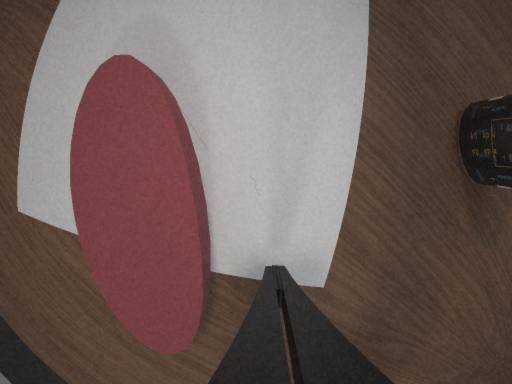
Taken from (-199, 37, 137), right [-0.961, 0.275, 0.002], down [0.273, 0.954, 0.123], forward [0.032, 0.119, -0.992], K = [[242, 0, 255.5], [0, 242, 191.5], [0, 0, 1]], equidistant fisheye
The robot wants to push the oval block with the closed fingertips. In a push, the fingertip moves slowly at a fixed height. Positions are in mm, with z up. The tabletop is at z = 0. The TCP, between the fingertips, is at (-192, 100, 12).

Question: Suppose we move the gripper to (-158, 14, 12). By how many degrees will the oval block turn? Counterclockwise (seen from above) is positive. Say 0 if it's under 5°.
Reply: 13

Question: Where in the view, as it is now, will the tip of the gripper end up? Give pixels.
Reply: (170, 143)

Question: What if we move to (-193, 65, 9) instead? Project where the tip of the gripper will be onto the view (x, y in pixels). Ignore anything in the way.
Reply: (259, 215)
